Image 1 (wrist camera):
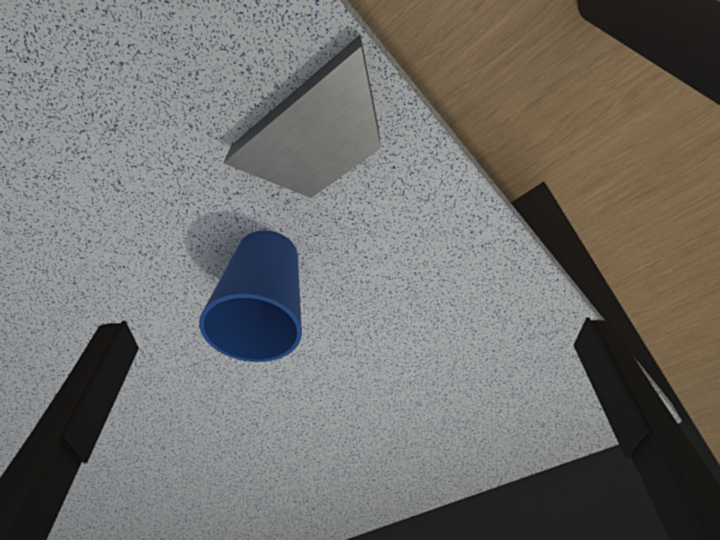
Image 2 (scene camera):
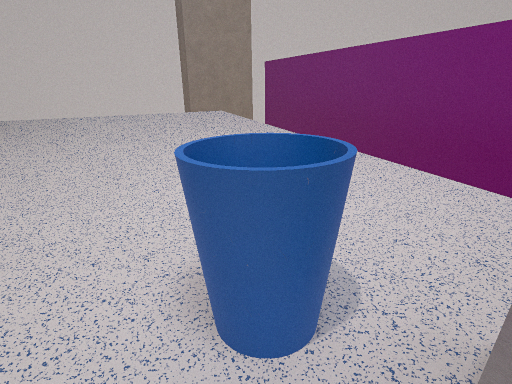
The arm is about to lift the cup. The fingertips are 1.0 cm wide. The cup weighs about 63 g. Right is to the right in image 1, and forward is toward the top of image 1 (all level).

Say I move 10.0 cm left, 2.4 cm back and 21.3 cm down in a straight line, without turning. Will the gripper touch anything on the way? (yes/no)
no
